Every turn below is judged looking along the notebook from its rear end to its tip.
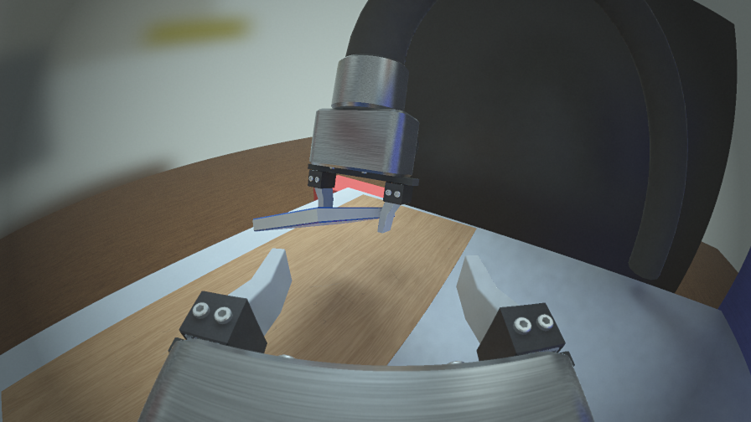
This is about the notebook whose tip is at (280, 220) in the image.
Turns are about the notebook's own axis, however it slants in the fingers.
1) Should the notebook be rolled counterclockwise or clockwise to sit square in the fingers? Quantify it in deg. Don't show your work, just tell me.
counterclockwise, 19°
